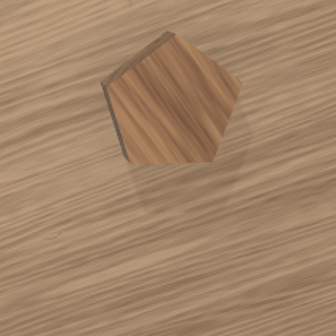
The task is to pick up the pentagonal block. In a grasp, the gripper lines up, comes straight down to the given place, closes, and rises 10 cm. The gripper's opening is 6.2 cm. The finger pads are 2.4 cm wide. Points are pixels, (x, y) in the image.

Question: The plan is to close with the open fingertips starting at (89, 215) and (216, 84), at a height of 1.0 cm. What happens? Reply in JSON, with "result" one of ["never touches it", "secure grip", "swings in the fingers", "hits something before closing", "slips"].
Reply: {"result": "hits something before closing"}
